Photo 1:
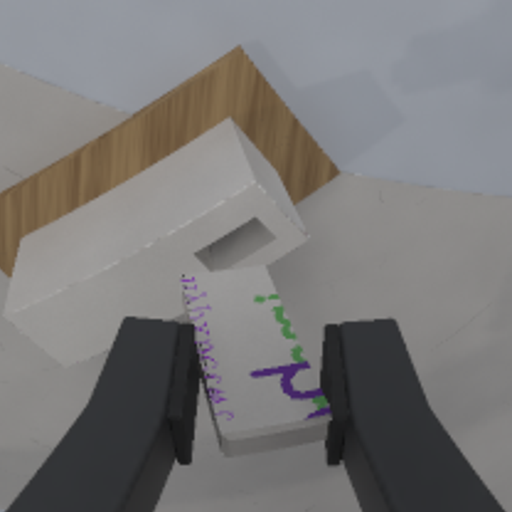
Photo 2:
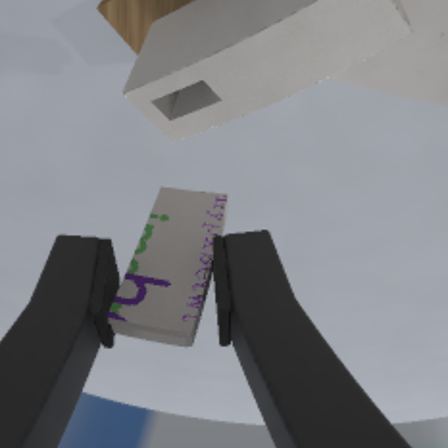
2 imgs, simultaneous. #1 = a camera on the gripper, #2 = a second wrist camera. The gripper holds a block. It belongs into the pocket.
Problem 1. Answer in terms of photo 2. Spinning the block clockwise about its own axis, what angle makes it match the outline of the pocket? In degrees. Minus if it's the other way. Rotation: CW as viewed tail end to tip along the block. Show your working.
Across its tip, its midline runs from (166, 193) to (224, 200)
Matched to the pocket, that would run from (172, 202) to (219, 190)
So it's rolled about 33° clockwise
=> -33
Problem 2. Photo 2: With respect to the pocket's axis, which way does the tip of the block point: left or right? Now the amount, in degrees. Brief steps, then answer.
Tip at (195, 197)
30 mm back along its center line: (164, 292)
If it were straight, that would be at (170, 296)
The difference has a component of 7.8 px left
At about 4.9 px/mm, that's 7.8 / 4.9 = 1.6 mm
Its tail end leans asin(1.6 / 30) = 3° that way, so its tip points right
=> right, 3 degrees
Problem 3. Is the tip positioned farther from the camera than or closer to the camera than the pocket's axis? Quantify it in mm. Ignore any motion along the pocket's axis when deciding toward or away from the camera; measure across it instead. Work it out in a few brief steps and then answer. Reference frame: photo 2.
Photo 2: tip at (195, 197), pocket at (185, 101)
Photo 1: tip at (222, 280), pocket at (235, 246)
Let g be the gap along the axis, d the offset away from photo 2's camera, and s the offset to the right in photo 2
s ≈ 8.4 mm
In photo 2 it looks 24.6 mm out along the axis: 0.7 g + 0.71 d - 0.03 s = 24.6
In photo 1 it looks 6.2 mm out along the axis: 0.6 g - 0.74 d - 0.3 s = 6.2
Solving: g = 26.0 mm, d = 9.3 mm
=> farther, 9.3 mm
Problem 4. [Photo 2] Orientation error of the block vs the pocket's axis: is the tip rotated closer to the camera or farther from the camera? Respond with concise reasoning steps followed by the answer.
Tip at (195, 197)
30 mm back along its center line: (164, 292)
If it were straight, that would be at (170, 296)
The difference has a component of 2.6 px closer to the camera
At about 1.65 px/mm, that's 2.6 / 1.65 = 1.6 mm
Its tail end leans asin(1.6 / 30) = 3° that way, so its tip points farther from the camera
=> farther
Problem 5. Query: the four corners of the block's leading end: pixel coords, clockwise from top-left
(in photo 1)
(184, 274), (258, 265), (258, 284), (186, 293)
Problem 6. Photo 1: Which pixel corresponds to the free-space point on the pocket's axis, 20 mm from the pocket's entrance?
(250, 296)
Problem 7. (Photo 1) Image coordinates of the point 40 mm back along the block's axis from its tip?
(275, 432)
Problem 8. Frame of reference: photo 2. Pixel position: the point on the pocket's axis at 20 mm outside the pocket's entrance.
(171, 152)
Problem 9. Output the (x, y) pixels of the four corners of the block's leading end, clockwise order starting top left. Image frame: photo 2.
(166, 187), (224, 193), (224, 206), (167, 199)
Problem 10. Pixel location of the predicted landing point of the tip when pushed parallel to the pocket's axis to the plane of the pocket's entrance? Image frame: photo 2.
(210, 128)
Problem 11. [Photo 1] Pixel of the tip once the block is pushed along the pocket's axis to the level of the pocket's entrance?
(205, 214)
